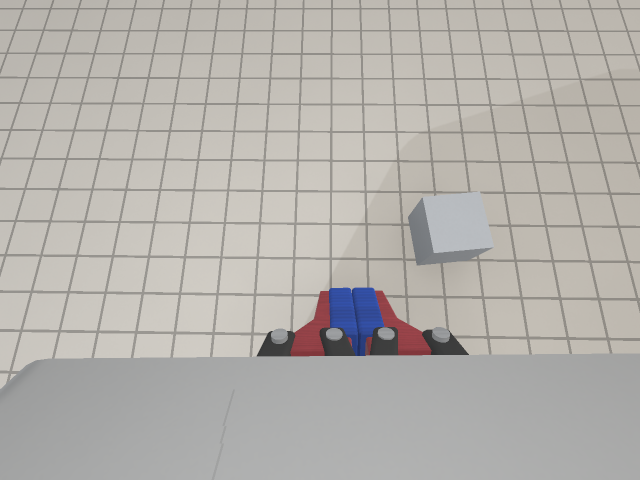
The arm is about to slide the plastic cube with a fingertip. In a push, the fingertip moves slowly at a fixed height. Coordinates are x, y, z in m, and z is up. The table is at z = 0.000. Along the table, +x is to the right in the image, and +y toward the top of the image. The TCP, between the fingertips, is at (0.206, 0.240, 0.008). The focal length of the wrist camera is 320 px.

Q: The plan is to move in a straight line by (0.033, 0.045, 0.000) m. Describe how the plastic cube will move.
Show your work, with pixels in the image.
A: The push goes from (351, 305) to (431, 190).
In the image, it goes mostly up.
The center of mass is at (446, 230).
The push's line passes left of the center of mass.
Pushing up, left of the center of mass, turns it clockwise.
Answer: It slides, and turns clockwise by about 25° (seen from above).
